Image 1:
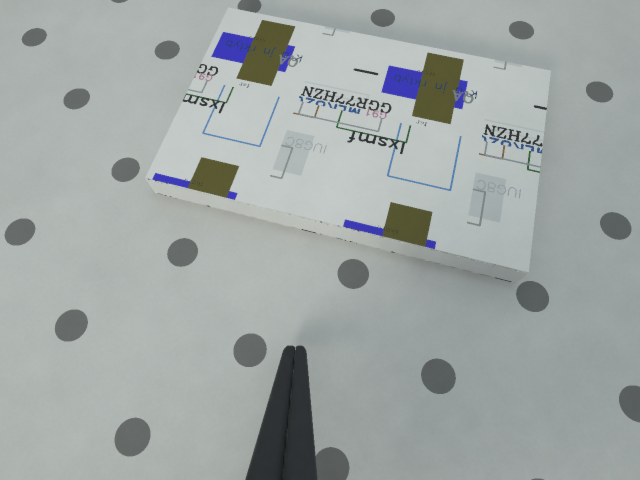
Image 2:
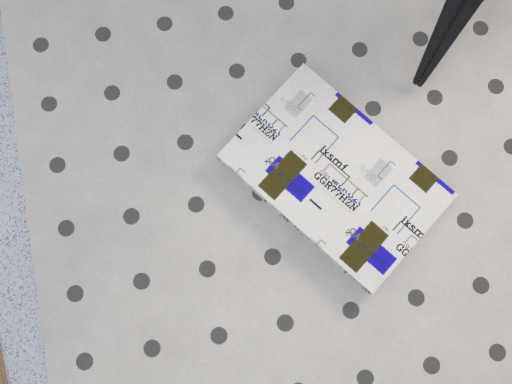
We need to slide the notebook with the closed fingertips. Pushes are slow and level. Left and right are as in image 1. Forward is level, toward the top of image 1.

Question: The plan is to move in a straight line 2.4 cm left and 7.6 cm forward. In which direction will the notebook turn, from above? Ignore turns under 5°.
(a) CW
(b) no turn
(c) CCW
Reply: a

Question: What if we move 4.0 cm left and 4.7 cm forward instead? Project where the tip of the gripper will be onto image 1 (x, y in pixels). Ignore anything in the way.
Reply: (182, 212)

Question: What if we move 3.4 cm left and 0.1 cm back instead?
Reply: (186, 353)
